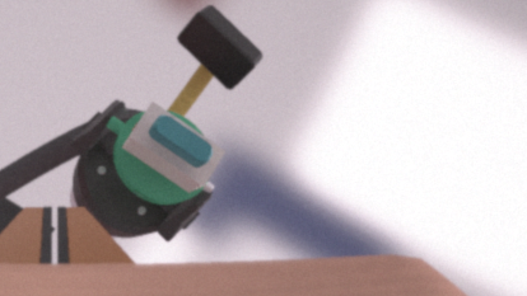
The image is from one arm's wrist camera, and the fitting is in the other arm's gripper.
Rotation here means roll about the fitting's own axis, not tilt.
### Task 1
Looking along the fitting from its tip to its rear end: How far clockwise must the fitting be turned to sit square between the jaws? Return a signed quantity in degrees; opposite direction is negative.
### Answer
12
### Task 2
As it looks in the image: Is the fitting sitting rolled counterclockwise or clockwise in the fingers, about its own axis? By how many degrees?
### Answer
Counterclockwise, 12 degrees
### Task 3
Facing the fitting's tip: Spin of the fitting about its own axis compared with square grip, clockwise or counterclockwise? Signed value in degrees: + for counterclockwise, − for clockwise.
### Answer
12
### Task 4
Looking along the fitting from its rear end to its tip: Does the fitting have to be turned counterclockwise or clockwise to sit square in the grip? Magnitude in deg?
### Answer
Counterclockwise, 12 degrees
